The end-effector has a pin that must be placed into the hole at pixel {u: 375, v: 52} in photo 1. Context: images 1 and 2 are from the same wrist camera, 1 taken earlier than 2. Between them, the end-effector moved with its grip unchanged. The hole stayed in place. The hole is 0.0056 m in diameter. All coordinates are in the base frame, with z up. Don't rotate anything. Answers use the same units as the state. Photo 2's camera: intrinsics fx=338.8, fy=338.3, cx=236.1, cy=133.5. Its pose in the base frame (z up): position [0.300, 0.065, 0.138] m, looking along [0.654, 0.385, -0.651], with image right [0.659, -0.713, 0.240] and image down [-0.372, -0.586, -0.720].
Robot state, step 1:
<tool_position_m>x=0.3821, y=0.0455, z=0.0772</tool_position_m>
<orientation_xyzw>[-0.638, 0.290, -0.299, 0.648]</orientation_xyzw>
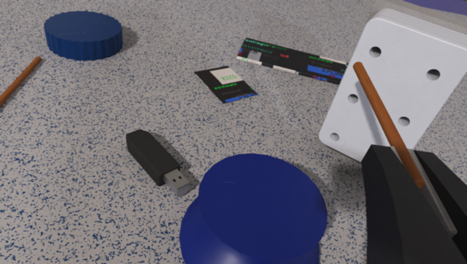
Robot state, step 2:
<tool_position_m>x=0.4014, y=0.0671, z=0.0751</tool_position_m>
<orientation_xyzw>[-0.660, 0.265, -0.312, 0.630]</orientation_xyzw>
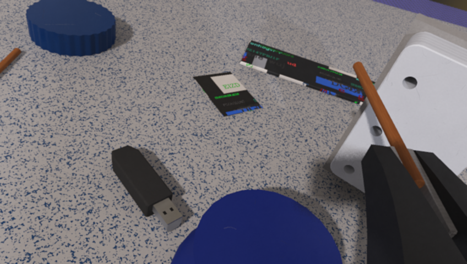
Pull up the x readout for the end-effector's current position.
0.4014 m
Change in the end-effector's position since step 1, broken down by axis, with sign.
x=0.0193, y=0.0216, z=-0.0021
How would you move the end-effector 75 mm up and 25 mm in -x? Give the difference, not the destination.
x=-0.0250, y=0.0000, z=0.0750
